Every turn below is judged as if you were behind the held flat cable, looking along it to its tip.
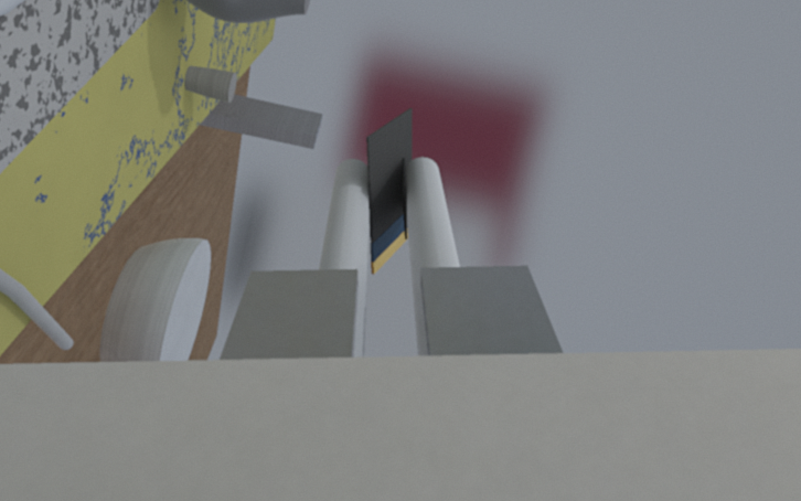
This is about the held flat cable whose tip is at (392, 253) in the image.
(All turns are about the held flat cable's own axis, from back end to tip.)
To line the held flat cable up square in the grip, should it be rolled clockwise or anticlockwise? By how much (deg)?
30.0 deg anticlockwise

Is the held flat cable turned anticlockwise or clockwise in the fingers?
Clockwise
